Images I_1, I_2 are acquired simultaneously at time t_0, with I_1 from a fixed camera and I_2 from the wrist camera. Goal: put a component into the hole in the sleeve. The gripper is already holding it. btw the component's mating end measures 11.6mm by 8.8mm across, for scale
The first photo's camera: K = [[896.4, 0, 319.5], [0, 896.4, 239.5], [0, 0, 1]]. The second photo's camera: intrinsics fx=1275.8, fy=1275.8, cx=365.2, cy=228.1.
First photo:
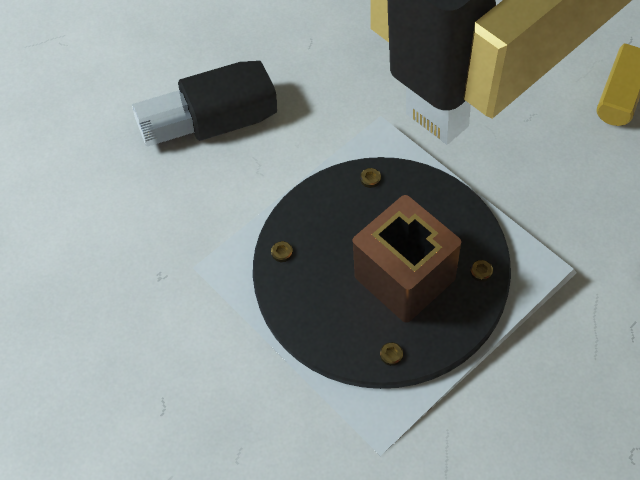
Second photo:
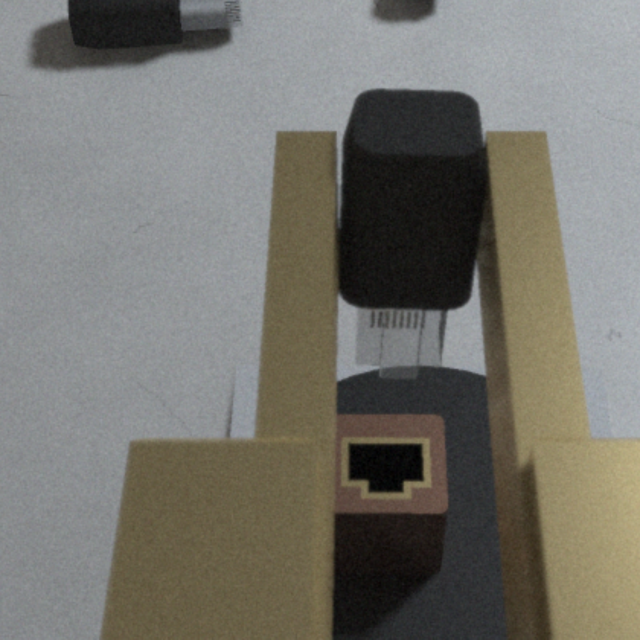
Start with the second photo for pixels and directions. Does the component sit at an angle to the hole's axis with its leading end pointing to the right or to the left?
left
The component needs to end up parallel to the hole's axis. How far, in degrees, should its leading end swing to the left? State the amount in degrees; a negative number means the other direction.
-1.5
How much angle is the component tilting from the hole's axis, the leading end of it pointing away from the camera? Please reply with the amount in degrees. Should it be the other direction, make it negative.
-1.4
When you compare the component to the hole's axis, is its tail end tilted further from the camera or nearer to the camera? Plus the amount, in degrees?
further, 1.4°
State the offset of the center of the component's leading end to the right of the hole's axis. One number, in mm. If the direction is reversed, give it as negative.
+1.0
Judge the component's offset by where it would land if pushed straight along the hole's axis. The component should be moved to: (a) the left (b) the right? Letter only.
a
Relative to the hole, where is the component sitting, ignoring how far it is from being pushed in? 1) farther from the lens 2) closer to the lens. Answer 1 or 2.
2
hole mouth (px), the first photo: (406, 240)
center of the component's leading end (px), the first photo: (437, 120)
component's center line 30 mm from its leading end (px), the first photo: (440, 19)
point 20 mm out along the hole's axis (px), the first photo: (408, 197)
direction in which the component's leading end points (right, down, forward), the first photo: [0.09, 0.49, 0.86]
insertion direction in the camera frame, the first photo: [0.06, 0.49, 0.87]
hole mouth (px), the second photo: (385, 462)
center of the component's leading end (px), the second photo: (397, 348)
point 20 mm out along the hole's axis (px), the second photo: (388, 388)
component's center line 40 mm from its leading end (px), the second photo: (417, 124)
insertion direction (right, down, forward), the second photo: [-0.01, 0.70, 0.71]
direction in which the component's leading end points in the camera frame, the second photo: [-0.04, 0.71, 0.70]
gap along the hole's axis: 39.8 mm
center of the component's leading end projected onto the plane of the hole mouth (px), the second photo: (390, 505)
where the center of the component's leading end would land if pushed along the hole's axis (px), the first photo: (428, 218)
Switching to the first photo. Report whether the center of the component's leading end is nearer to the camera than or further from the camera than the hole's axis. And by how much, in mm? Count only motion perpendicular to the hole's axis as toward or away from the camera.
further, 6.7 mm
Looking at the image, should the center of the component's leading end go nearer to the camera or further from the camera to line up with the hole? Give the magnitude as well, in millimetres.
nearer, 6.7 mm
